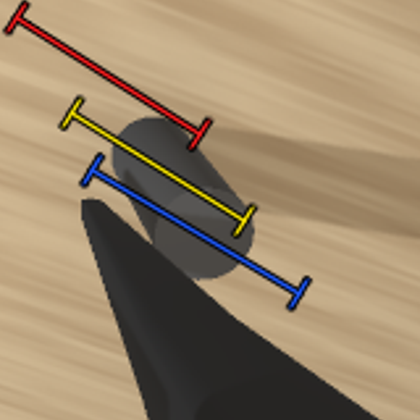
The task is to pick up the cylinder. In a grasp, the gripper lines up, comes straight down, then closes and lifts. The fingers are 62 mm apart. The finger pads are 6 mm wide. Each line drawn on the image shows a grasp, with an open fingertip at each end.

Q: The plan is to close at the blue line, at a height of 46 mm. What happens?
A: It's held firmly, and lifts cleanly.
